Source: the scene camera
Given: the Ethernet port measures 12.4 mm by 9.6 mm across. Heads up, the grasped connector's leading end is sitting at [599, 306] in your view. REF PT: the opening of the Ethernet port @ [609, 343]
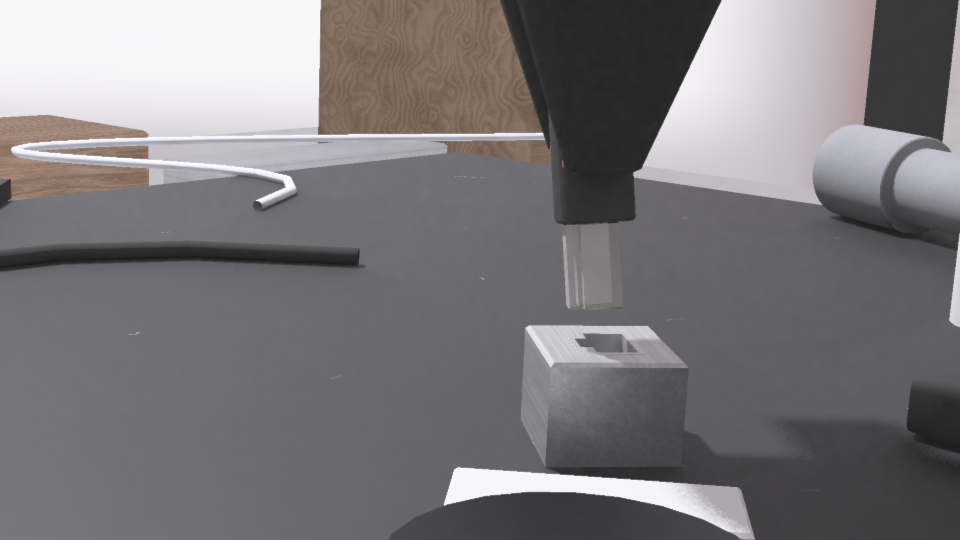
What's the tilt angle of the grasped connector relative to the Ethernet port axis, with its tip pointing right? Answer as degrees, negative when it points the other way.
6.7

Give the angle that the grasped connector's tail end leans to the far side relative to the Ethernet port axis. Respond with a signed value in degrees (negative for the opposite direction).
7.8

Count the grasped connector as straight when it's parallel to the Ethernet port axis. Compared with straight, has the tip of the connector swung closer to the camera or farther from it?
closer

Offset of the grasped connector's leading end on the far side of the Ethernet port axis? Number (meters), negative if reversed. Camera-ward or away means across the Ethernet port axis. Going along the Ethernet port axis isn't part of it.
-0.0006
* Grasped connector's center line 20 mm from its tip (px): [592, 193]
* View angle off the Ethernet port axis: 75.0°
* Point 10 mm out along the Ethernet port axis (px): [613, 288]
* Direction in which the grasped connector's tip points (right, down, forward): [0.06, 1.00, 0.07]
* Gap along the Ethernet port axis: 0.0067 m
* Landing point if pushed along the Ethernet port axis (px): [596, 343]
